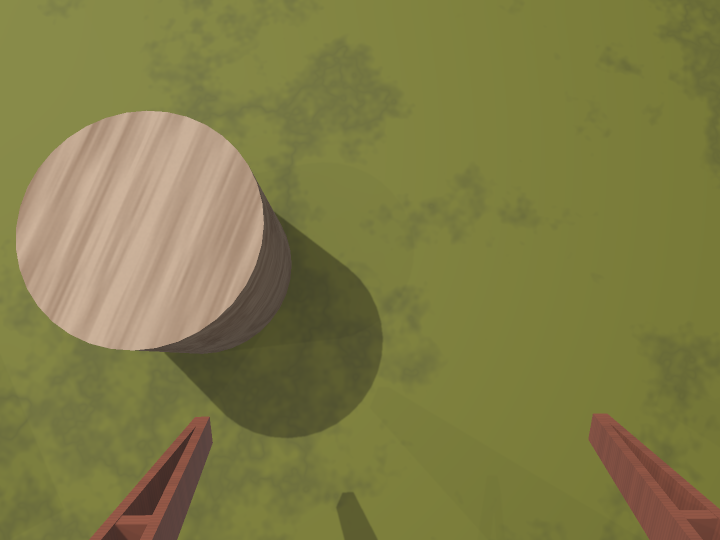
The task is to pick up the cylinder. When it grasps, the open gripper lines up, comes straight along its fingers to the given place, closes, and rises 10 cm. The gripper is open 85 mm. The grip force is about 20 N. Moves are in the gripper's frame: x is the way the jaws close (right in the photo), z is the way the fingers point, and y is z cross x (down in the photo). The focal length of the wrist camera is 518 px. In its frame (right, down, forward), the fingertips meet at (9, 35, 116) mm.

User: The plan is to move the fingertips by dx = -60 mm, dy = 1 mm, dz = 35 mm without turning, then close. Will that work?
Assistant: No
